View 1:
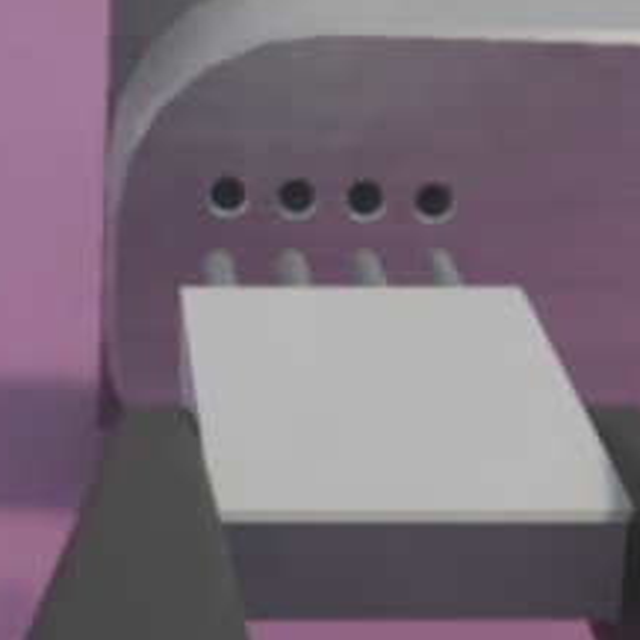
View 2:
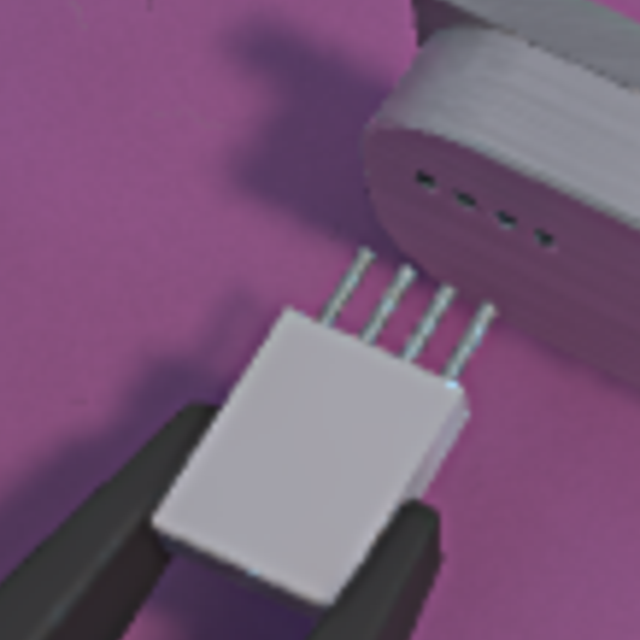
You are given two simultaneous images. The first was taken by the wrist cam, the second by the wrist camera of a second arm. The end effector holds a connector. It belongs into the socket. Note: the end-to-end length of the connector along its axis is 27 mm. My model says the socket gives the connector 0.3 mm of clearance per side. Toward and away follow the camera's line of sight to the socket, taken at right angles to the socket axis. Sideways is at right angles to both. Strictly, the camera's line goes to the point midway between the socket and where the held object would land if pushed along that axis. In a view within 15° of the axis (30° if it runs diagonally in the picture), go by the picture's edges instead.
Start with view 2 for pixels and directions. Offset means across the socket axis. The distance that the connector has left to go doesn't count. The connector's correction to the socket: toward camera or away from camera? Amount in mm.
Toward camera, 0.8 mm.

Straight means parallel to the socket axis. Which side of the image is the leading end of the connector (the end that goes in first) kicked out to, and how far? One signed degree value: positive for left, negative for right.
1.9°

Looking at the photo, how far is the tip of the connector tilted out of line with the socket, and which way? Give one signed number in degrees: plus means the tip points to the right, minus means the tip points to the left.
-1.9°

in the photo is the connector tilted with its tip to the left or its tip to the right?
left
